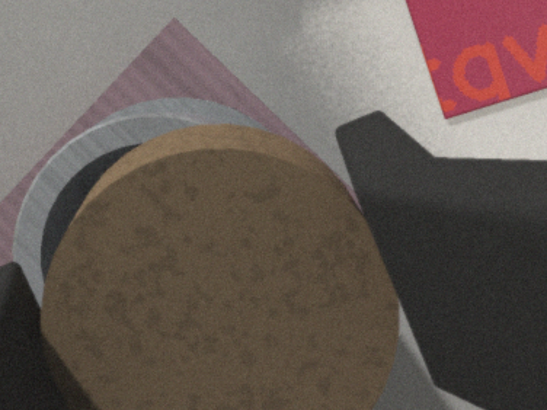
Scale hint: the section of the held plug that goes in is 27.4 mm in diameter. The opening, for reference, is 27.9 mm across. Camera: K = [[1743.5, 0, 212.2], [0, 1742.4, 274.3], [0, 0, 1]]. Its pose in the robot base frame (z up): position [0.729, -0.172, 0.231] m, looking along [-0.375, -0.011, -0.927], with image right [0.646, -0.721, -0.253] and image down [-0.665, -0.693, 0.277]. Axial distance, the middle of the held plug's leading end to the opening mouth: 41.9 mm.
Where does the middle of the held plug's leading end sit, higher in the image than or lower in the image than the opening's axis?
Higher
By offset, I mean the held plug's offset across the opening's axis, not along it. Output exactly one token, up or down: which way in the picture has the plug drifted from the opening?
up
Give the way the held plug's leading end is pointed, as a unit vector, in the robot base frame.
[-0.18, 0.18, -0.97]
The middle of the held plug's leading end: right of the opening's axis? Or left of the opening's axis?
Right
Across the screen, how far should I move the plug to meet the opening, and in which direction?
11.1 mm to the left
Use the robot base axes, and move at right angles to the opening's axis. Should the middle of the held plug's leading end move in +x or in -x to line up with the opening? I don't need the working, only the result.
-x
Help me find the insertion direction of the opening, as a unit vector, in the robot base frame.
[-0.26, 0.00, -0.97]
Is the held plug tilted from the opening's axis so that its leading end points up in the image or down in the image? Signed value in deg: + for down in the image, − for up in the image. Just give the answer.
-10
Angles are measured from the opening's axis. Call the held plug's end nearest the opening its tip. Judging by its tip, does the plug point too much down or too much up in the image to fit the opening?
up
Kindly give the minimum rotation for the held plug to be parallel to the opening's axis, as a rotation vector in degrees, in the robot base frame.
[-10, 4, 3]
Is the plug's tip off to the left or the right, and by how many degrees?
The left, 4°
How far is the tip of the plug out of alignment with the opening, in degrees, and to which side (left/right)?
4 degrees, left
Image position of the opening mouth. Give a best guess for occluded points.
(154, 257)
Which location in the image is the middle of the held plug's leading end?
(218, 234)
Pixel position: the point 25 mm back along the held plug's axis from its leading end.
(219, 310)
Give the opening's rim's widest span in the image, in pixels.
229 px
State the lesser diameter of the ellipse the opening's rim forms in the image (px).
225 px
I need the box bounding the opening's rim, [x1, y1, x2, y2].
[41, 143, 267, 370]
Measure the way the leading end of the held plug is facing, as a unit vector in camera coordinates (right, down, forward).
[0.00, -0.27, 0.96]
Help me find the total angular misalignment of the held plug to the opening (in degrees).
11 degrees
